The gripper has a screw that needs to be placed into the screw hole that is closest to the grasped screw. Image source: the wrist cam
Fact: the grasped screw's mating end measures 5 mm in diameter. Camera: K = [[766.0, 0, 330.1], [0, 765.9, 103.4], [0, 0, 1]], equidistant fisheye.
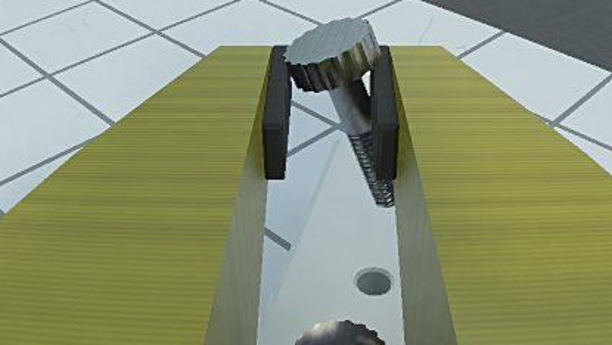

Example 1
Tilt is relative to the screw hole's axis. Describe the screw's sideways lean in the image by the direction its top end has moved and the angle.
Left, 21°
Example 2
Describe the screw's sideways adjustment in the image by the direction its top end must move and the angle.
Right, 21°
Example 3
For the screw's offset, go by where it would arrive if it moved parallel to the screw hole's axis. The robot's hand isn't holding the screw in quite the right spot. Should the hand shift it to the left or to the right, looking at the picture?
It should shift it to the left.
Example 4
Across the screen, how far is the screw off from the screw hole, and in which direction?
2 mm to the right
